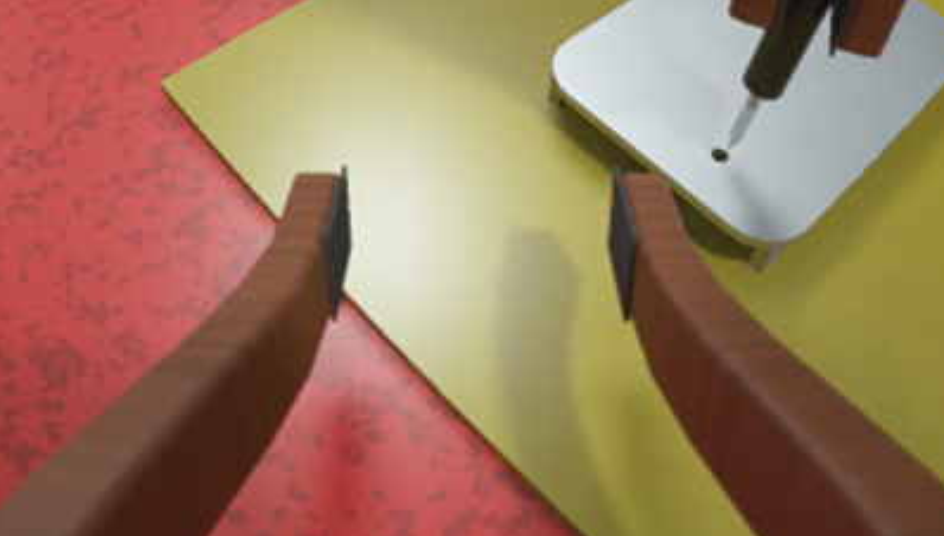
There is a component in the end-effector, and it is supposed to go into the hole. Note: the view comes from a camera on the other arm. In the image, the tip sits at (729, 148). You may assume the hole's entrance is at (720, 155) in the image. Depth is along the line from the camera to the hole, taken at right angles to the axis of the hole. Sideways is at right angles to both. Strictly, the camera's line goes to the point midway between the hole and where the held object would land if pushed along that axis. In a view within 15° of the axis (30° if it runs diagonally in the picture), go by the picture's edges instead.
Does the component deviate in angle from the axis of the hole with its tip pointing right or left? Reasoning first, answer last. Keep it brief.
Tip at (729, 148)
30 mm back along its center line: (793, 23)
If it were straight, that would be at (777, 19)
The difference has a component of 17.0 px right
At about 6.83 px/mm, that's 17.0 / 6.83 = 2.5 mm
Its rear end leans asin(2.5 / 30) = 5° that way, so its tip points left
=> left
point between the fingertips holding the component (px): (803, 18)
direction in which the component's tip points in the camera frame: [-0.14, 0.60, 0.79]
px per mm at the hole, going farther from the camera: 4.4
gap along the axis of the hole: 2.7 mm
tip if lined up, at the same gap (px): (723, 145)
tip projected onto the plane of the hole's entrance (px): (725, 158)
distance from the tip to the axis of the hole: 1.1 mm
